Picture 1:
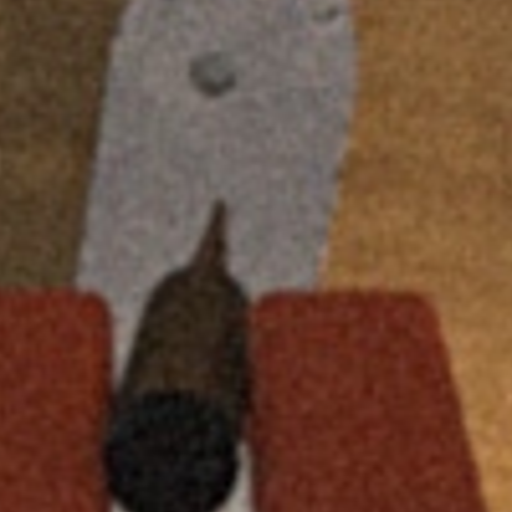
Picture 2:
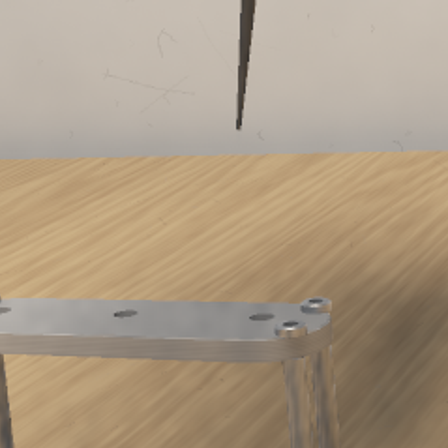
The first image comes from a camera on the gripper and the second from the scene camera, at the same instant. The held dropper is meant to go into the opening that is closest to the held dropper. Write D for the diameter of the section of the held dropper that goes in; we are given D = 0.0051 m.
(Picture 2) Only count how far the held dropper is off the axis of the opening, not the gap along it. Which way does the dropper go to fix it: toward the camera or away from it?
Away from the camera, 2 mm.

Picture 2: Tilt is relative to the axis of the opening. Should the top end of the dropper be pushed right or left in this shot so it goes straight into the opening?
Left.

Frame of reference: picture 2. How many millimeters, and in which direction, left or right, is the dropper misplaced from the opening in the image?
1 mm, left

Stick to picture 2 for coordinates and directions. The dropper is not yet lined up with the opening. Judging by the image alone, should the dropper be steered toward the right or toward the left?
Toward the right
